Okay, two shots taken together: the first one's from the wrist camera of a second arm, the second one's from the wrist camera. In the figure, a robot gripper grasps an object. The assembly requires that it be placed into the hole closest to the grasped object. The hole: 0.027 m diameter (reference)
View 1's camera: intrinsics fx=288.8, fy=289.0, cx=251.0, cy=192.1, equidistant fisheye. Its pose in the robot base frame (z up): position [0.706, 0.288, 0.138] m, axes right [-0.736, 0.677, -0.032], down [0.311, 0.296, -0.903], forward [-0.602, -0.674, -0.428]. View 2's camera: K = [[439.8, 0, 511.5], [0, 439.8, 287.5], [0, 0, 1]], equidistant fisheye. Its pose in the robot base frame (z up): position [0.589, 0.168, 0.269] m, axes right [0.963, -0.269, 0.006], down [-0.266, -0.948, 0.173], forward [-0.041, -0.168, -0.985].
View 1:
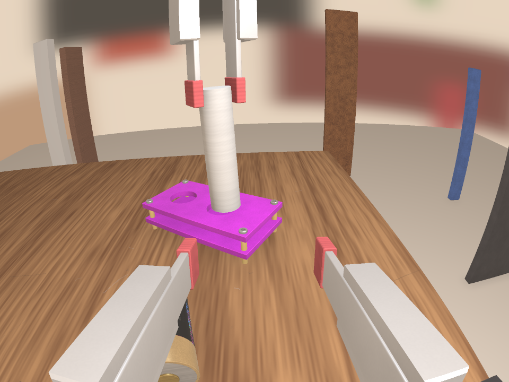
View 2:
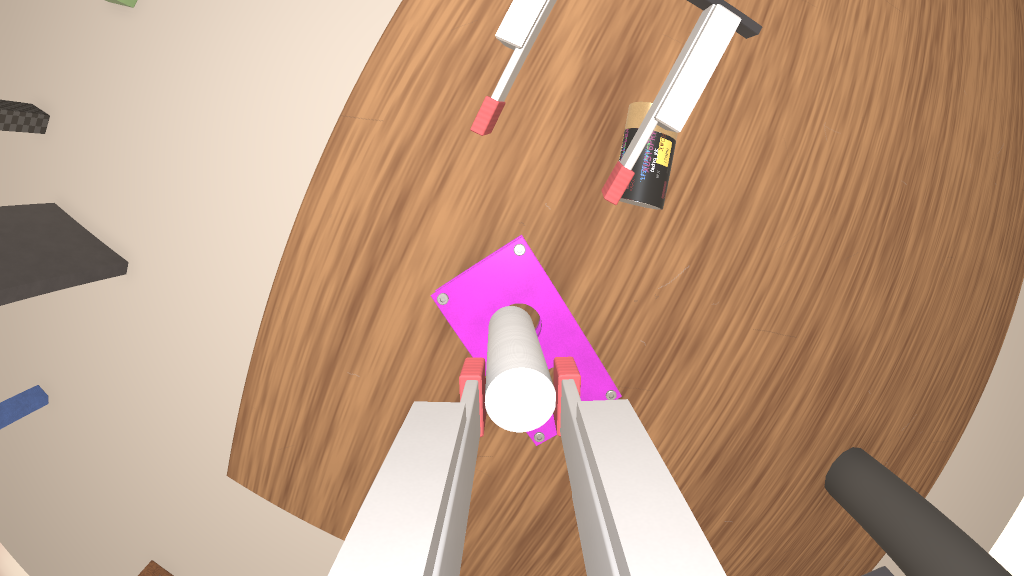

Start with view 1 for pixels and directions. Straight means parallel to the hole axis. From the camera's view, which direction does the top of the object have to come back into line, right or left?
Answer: Right

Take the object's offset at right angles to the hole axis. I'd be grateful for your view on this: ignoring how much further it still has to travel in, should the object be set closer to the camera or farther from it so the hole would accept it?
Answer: closer

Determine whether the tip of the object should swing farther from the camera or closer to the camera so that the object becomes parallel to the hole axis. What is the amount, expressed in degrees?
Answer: 1 degree closer

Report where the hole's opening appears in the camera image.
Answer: (221, 207)

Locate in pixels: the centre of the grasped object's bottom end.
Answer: (226, 205)

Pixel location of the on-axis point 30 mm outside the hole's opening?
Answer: (218, 176)

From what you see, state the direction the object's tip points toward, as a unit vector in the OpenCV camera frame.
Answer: [0.06, 0.90, 0.44]

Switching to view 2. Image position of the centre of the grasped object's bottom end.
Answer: (510, 327)

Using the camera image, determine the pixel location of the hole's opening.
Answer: (519, 325)

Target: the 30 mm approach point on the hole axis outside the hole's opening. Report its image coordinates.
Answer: (520, 340)

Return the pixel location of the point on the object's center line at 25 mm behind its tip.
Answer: (512, 339)

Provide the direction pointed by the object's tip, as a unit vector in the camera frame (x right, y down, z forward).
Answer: [-0.04, -0.17, 0.98]

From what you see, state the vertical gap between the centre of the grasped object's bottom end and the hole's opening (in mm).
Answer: 0.6

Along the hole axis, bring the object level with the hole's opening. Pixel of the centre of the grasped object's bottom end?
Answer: (510, 327)

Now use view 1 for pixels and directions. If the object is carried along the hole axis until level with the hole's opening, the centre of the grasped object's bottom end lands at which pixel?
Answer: (226, 205)
